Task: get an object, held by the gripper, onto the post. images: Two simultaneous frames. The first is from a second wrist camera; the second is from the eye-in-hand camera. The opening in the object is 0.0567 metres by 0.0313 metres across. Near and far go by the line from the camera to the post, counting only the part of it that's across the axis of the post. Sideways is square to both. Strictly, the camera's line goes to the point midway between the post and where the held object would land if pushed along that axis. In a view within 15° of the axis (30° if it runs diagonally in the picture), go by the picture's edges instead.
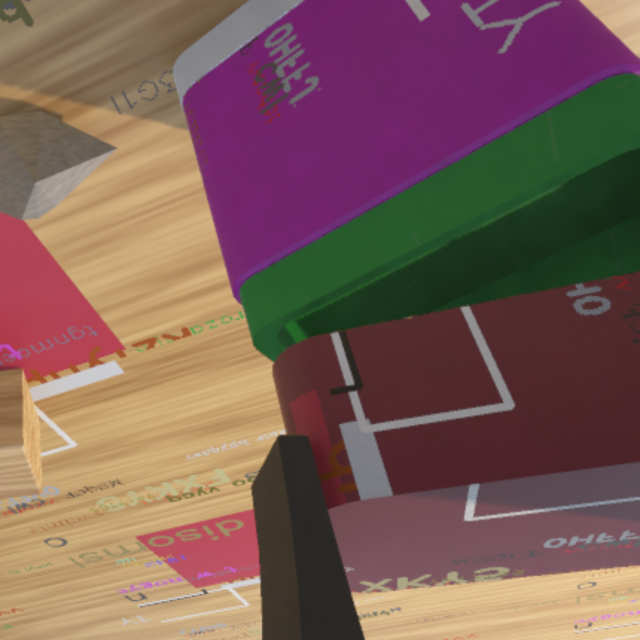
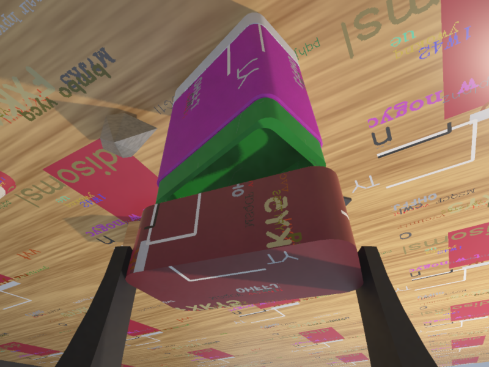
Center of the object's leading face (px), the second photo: [245, 218]

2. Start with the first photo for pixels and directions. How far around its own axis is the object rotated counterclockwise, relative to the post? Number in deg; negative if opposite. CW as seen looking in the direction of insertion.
-23
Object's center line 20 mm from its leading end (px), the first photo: [590, 518]
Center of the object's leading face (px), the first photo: [516, 367]

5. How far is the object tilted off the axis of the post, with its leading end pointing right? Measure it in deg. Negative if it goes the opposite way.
3

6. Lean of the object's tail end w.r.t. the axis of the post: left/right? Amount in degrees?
Left, 3 degrees
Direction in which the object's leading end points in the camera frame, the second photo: [0.00, -0.77, 0.63]
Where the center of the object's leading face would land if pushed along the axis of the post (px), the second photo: [244, 194]
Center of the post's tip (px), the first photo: [473, 293]
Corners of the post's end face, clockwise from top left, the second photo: [150, 206], [269, 111], [331, 167], [214, 236]
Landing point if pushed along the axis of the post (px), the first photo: [484, 309]
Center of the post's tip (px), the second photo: [235, 187]

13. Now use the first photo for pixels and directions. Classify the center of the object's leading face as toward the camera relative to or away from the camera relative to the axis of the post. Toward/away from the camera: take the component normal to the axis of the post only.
Away

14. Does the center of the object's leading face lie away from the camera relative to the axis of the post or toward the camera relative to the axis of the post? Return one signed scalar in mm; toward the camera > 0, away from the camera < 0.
-4.6
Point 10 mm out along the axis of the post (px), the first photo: [507, 354]

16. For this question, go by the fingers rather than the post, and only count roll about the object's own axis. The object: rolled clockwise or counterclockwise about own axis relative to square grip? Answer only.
Counterclockwise
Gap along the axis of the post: 9.8 mm
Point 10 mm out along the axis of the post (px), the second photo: [235, 212]
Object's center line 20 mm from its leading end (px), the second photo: [245, 280]

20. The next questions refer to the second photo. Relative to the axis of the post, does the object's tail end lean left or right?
Left

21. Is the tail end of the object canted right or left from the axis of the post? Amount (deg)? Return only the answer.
Left, 2 degrees
